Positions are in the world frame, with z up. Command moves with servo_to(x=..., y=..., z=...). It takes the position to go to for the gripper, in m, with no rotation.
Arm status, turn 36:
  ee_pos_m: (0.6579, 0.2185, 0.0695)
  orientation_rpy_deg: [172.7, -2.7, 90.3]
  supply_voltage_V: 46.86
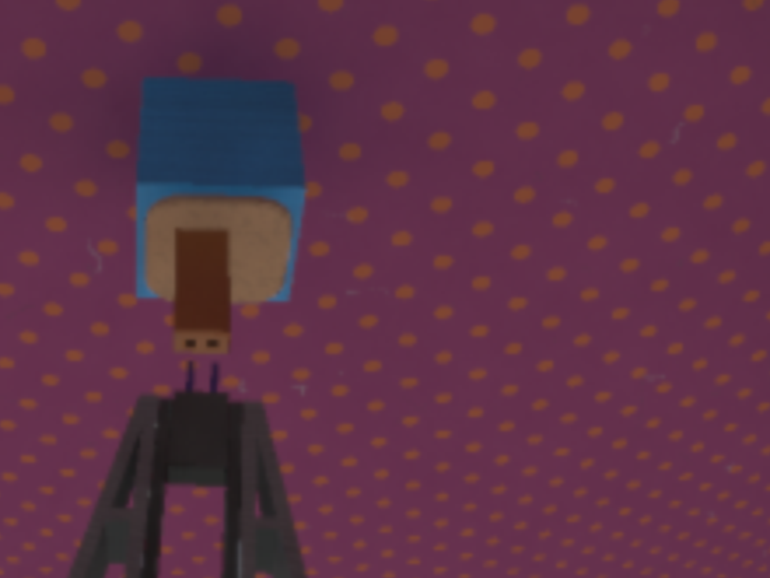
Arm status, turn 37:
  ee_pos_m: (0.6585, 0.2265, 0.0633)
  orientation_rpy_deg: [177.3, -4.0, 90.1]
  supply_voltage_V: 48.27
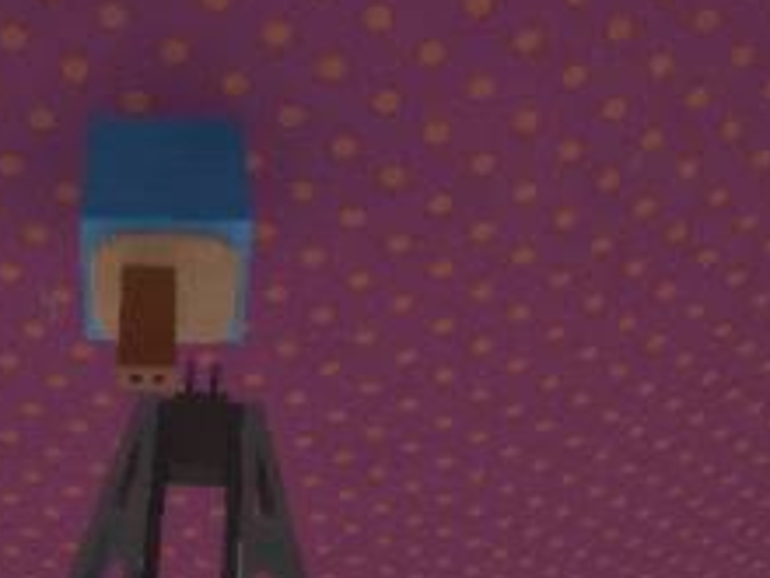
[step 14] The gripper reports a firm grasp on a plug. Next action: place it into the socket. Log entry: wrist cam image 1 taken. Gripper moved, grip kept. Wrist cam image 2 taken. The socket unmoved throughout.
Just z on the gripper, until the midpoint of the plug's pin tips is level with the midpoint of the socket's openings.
servo_to(x=0.6585, y=0.2265, z=0.0630)

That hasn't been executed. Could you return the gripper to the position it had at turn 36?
servo_to(x=0.6579, y=0.2185, z=0.0695)

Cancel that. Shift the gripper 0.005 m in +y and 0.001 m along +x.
servo_to(x=0.6595, y=0.2315, z=0.0633)
